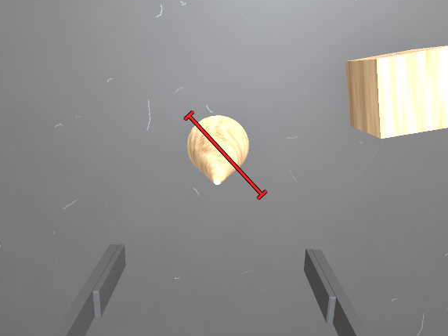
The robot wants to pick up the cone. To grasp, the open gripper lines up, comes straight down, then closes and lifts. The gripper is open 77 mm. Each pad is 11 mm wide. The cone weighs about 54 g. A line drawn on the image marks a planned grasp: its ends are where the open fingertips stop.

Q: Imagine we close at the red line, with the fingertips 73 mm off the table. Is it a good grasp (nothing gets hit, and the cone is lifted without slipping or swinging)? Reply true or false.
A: false
